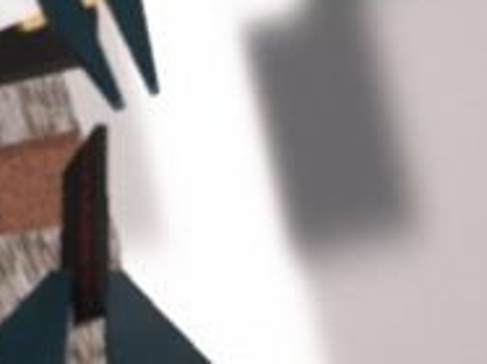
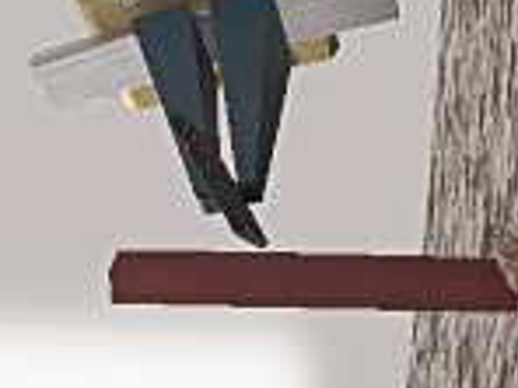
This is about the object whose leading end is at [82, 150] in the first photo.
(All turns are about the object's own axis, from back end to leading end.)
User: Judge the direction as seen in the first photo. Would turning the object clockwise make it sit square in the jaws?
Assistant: no

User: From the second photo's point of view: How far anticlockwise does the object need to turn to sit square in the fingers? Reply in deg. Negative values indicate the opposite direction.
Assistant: -16
